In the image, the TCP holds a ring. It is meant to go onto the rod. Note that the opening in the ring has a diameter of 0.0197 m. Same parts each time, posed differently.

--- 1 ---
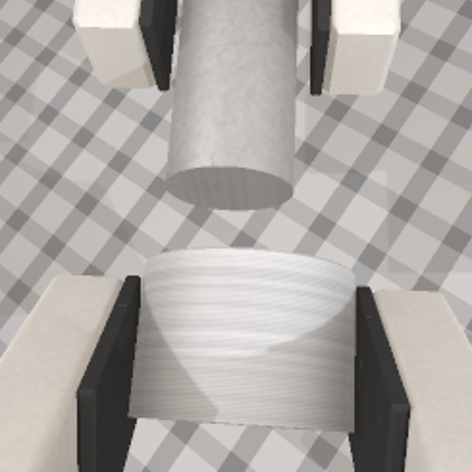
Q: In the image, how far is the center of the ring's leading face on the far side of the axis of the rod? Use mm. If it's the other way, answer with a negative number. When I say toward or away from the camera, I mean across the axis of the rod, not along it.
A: 1
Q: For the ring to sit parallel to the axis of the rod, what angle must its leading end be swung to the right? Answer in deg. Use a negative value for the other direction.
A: -1
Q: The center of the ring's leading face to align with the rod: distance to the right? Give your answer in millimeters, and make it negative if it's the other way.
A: -4

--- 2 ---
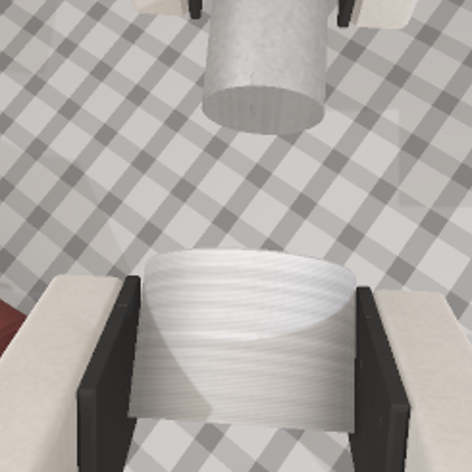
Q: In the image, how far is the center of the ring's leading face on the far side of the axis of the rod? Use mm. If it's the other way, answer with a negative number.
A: 0
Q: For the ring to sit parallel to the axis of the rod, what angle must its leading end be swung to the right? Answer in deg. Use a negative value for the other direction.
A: 0
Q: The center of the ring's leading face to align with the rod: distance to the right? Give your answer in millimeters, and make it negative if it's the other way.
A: 0

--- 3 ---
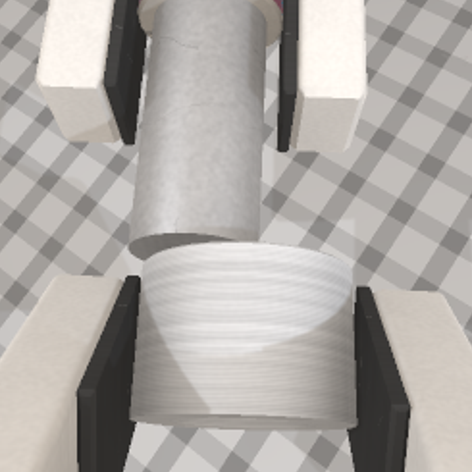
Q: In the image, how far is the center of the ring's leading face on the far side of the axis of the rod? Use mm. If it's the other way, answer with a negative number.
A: -1
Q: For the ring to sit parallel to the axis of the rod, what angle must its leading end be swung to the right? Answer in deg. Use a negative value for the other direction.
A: 1
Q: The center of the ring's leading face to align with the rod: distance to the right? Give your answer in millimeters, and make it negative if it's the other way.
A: -8

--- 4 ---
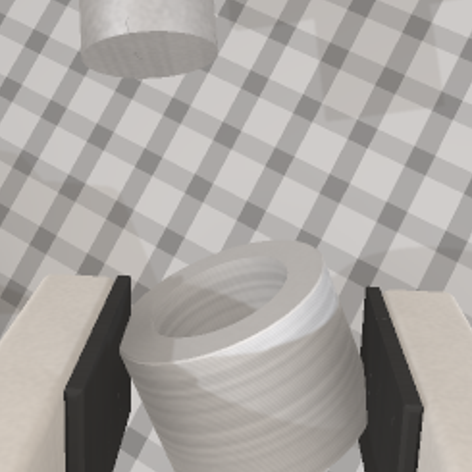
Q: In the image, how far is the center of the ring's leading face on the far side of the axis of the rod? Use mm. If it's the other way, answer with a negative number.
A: 3
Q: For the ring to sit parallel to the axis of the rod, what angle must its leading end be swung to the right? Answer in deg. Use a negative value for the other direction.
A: 18
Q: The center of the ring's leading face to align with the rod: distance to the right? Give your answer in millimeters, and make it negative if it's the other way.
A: -7

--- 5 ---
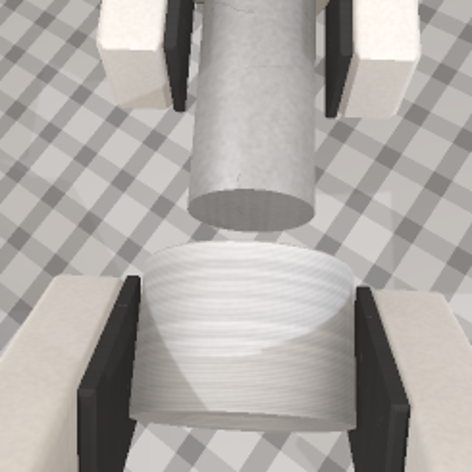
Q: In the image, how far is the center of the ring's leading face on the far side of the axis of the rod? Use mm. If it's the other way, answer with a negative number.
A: 0
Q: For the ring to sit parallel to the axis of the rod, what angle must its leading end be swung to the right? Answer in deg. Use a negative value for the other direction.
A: 0
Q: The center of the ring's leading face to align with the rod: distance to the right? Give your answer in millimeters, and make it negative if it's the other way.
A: 0

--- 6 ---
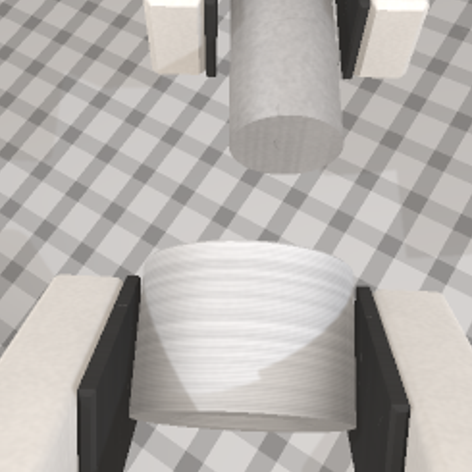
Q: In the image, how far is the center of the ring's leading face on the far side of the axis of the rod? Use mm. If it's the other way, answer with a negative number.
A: -5
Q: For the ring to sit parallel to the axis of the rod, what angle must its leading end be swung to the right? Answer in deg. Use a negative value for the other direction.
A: -3
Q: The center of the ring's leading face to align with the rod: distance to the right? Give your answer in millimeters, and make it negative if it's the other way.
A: 6

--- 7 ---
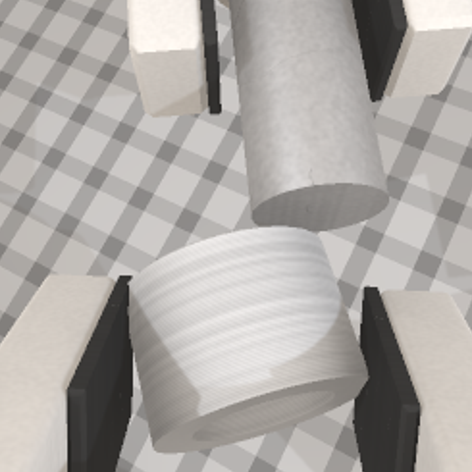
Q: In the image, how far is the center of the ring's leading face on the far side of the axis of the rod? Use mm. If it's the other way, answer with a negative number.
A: 8
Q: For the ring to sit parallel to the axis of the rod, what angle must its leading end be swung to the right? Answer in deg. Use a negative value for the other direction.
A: 11
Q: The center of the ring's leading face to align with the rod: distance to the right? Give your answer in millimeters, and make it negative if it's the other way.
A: 15

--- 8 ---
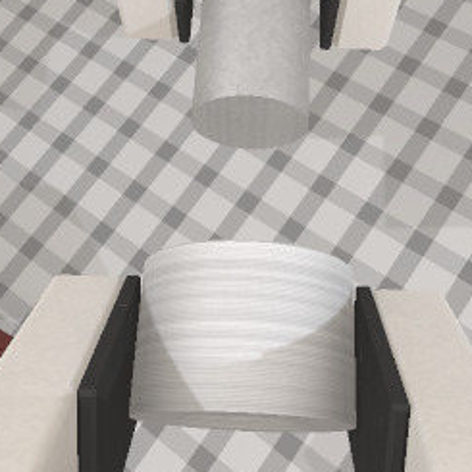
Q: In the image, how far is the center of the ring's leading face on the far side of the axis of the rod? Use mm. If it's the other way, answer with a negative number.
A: -3
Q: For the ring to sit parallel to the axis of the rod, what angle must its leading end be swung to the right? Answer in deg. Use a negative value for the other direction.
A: 1
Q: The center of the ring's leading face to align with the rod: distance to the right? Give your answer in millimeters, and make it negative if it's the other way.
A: -1
